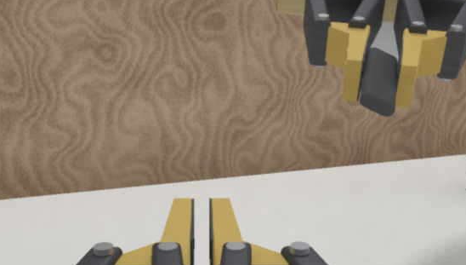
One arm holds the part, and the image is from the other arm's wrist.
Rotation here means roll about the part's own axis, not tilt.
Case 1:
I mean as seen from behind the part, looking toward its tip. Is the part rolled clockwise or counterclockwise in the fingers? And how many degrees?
Counterclockwise, 23.7 degrees
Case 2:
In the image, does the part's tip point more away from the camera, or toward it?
Toward
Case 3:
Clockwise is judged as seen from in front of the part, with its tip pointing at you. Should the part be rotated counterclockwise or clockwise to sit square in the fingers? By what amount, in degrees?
Counterclockwise, 23.7 degrees
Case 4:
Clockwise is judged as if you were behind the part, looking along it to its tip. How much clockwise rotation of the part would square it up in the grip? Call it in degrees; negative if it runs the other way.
23.7
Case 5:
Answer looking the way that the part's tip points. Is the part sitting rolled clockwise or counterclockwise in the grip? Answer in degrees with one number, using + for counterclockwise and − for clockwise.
23.7
